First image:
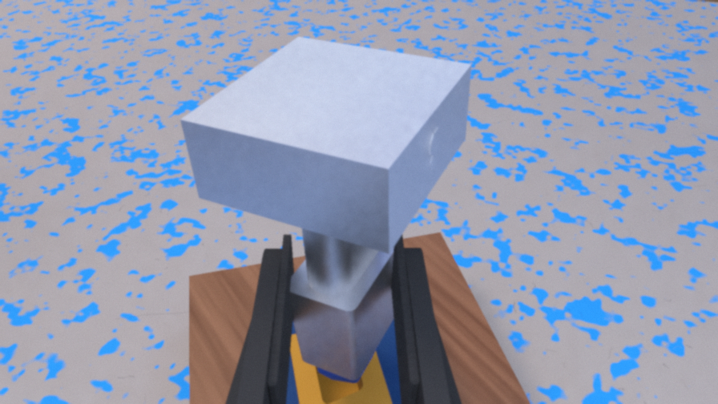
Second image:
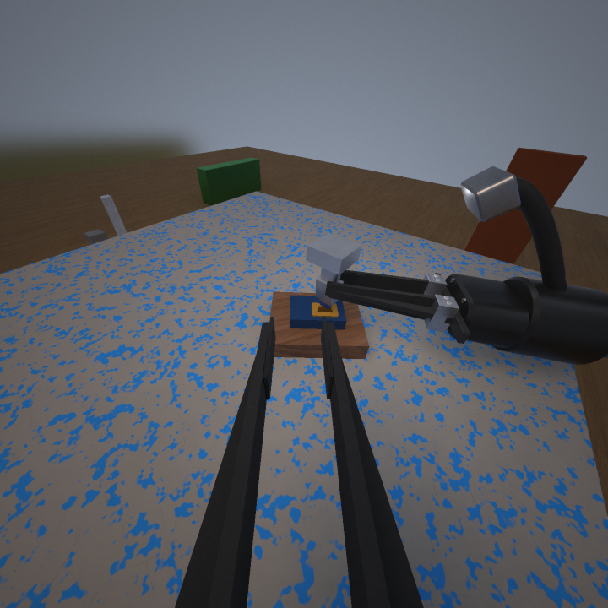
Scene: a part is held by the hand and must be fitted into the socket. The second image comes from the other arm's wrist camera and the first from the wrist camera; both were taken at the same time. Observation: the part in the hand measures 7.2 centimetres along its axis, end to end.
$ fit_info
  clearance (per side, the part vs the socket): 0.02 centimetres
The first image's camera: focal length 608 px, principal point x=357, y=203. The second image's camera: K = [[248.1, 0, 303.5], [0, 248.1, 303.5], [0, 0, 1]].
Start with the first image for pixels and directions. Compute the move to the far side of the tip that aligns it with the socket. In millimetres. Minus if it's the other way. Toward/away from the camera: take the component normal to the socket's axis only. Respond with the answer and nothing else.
+0.8
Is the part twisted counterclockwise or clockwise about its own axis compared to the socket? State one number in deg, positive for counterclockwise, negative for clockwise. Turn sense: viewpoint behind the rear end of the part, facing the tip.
-39
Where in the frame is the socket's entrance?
x=337, y=370
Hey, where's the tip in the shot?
x=352, y=365
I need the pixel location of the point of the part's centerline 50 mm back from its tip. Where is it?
x=341, y=196
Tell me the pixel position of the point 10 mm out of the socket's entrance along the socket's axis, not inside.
x=335, y=342
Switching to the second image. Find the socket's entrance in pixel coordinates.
x=324, y=309
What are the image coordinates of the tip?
x=325, y=305
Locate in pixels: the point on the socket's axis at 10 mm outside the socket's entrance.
x=325, y=302
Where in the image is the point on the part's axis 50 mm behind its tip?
x=331, y=266
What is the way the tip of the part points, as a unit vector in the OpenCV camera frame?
[-0.05, 0.76, 0.65]
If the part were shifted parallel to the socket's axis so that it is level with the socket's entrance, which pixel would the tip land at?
x=325, y=307
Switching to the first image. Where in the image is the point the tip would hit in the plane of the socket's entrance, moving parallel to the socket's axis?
x=352, y=371
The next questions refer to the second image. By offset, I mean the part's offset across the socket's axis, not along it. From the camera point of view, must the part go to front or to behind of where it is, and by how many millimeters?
To front, 3.7 mm
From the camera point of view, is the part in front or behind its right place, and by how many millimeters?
Behind, 3.7 mm
